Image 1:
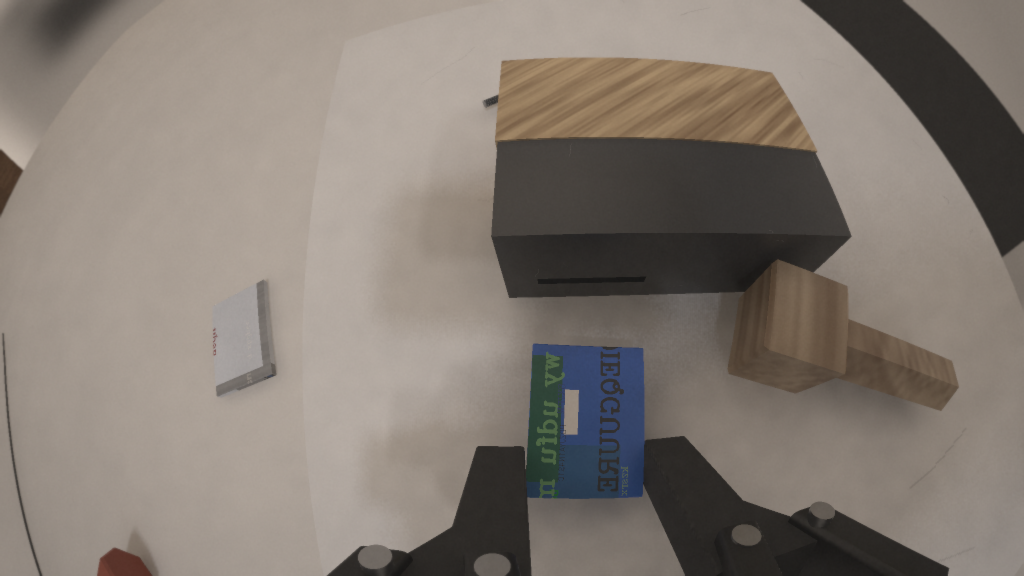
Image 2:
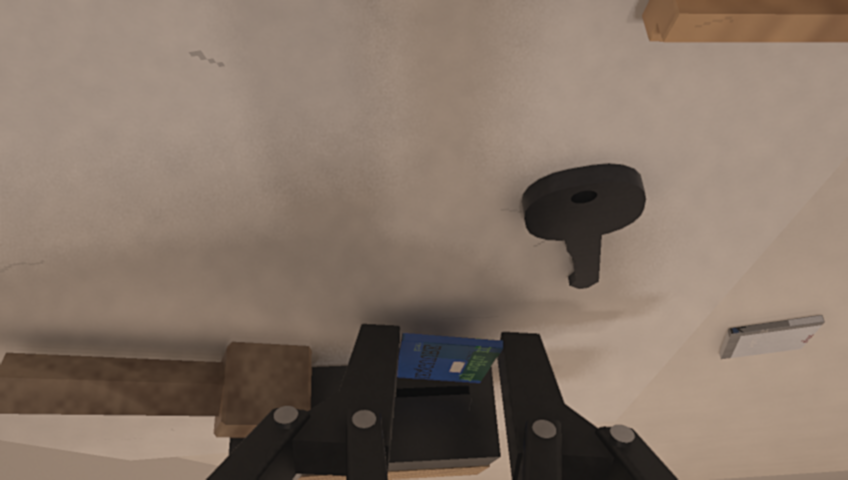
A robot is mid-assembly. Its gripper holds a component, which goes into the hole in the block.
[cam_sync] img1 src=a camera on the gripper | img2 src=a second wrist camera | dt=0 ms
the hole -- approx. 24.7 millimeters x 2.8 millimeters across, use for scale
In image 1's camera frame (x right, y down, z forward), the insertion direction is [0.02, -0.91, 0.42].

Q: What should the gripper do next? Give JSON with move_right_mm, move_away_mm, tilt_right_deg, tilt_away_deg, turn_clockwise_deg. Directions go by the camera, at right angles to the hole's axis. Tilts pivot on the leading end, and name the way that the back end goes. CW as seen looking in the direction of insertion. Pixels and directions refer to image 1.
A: {"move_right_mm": 1.6, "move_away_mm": -0.8, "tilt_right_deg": 2, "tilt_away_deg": -2, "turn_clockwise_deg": -6}

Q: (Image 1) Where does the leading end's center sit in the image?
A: (588,347)

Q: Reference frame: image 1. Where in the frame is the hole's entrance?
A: (592,280)

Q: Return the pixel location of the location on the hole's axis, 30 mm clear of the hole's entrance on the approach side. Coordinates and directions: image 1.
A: (598,414)

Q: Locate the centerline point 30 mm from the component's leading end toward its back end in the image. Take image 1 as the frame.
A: (584,488)

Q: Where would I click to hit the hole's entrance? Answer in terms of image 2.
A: (429,391)

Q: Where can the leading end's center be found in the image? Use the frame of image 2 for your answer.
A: (437,376)

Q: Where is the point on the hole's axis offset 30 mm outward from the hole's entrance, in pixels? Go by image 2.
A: (436,367)

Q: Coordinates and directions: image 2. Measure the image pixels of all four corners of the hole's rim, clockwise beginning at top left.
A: (388,388), (469,385), (469,394), (389,398)

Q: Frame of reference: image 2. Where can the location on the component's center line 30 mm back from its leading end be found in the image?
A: (451,343)

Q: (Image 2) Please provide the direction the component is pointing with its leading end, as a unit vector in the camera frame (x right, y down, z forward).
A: [-0.09, 0.46, 0.88]

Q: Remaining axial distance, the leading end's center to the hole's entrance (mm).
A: 15 mm

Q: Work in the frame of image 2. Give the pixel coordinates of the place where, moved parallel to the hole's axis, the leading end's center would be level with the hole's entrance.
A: (434,388)

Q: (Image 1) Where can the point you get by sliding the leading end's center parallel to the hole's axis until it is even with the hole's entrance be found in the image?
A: (585,282)
